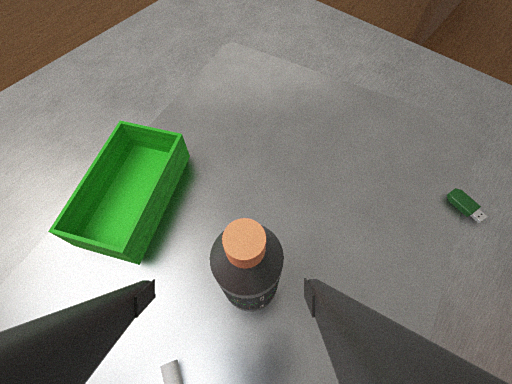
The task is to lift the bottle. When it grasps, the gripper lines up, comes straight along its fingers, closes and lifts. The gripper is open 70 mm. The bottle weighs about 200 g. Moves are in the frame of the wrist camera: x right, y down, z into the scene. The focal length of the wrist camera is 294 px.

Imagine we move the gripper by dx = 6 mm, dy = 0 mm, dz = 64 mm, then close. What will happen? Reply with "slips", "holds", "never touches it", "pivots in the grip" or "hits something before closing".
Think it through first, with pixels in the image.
Open fingertips: (196, 258) and (297, 257)
Their height above the table: 120 mm
Way in: clear.
The fingers overlap it by 22 mm from their tips.
Width at the pads: 26 mm
Once gripped, the pads press on it about 15° from head-on.
Weight: about 200 g
Center of mass: (248, 269)
The pads can hold that.
Answer: holds

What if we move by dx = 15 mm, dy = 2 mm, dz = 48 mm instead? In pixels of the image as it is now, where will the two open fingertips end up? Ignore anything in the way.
(205, 267) and (315, 266)

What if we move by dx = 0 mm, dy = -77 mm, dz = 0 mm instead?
(155, 126) and (303, 125)
